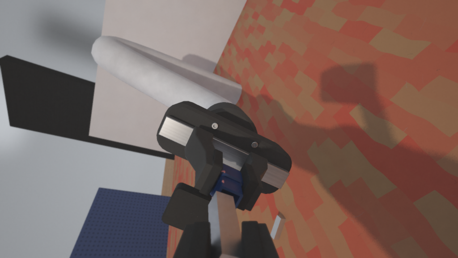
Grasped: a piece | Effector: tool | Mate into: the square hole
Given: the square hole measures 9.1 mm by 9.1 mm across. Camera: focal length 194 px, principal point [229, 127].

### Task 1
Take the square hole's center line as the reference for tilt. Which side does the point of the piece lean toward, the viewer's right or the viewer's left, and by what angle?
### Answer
The viewer's left, 5°
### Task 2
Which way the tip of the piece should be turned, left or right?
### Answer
It should be turned to the right.
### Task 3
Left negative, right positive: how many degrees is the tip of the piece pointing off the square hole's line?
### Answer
-5°
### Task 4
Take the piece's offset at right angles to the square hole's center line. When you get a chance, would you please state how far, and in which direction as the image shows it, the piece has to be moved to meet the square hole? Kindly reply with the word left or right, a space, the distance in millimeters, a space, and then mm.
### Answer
right 3.0 mm
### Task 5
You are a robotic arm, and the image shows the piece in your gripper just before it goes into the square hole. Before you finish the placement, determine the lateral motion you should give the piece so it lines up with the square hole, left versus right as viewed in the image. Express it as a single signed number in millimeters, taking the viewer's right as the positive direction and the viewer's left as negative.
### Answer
+3.0 mm
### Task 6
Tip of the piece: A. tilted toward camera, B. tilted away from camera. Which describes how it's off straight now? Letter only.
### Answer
A
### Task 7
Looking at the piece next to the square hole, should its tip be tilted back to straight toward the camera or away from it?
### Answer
Its tip should be tilted back away from the camera.
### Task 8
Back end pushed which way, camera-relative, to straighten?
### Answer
Toward the camera.
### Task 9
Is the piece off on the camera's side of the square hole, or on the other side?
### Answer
the camera's side
